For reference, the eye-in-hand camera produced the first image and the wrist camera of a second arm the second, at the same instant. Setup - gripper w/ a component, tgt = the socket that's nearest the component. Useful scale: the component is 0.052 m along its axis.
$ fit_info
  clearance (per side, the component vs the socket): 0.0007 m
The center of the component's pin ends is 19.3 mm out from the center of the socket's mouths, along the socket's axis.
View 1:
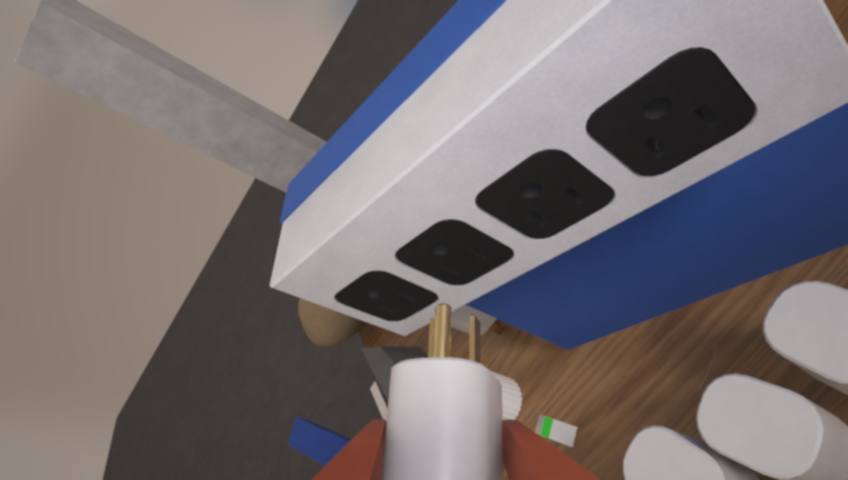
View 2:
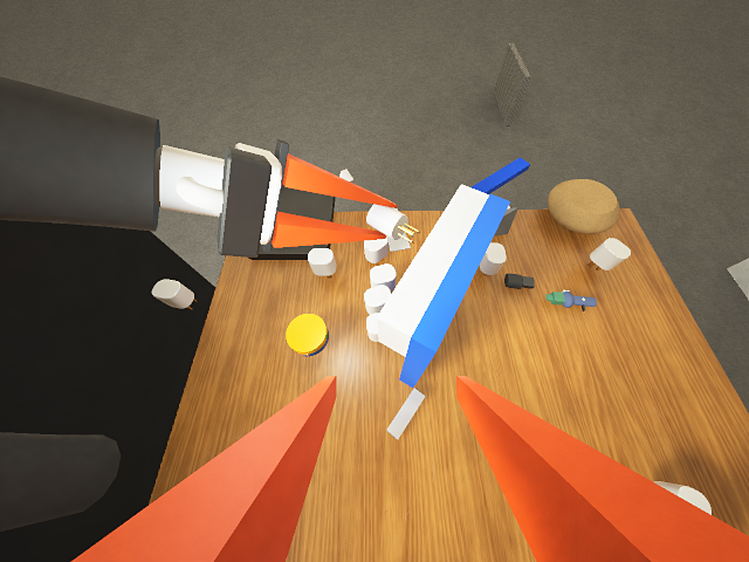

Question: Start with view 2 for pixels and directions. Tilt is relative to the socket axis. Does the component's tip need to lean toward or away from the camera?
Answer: It needs to lean away from the camera.
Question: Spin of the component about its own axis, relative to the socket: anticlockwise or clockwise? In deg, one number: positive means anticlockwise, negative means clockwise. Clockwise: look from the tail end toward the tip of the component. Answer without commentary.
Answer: -29
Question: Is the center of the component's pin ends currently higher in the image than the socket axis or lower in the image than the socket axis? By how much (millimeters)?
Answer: Higher, 2 mm
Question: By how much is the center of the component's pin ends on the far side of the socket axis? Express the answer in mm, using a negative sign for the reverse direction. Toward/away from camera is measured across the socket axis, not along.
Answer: 2
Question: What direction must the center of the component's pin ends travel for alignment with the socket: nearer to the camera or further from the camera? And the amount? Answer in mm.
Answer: Nearer, 2 mm
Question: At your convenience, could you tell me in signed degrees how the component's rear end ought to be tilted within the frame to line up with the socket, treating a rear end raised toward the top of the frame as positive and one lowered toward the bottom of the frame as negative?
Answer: -5°
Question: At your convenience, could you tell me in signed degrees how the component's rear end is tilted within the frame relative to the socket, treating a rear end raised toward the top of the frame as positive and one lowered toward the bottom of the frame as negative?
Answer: +5°
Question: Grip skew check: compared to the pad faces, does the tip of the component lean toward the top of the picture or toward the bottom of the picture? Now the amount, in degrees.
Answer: Down, 3°
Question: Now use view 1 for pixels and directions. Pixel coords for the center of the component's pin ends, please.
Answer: [449, 313]
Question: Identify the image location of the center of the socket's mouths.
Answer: [454, 256]
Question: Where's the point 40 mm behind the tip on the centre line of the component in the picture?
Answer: [445, 457]
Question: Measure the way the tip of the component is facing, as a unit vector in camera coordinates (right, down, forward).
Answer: [0.06, -0.87, 0.49]
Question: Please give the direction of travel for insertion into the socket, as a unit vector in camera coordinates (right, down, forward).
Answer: [0.01, -0.81, 0.59]
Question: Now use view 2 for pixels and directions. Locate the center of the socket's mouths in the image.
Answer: [430, 246]
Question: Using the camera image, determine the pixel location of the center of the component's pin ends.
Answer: [415, 236]
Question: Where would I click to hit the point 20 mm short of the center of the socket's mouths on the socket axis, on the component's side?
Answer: [413, 238]
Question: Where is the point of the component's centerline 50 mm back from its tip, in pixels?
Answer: [377, 214]
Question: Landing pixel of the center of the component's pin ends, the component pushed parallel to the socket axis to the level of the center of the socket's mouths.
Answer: [431, 244]
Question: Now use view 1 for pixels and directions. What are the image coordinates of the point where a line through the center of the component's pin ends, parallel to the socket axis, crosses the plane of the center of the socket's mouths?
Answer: [448, 259]
